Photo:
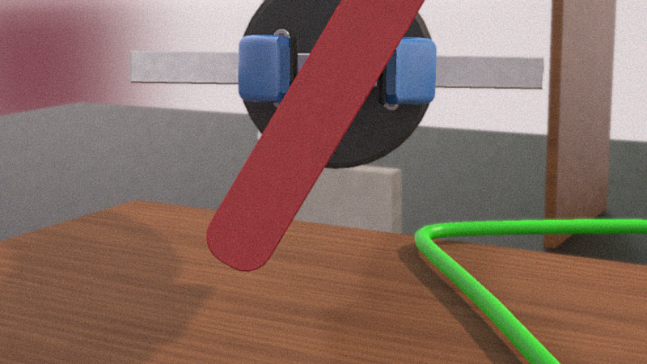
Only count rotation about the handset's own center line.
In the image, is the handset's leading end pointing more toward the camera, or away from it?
Toward
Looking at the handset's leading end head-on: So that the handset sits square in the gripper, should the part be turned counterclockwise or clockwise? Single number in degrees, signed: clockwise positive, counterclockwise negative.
-30.0
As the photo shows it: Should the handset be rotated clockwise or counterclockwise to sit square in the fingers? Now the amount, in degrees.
Counterclockwise, 30.0 deg
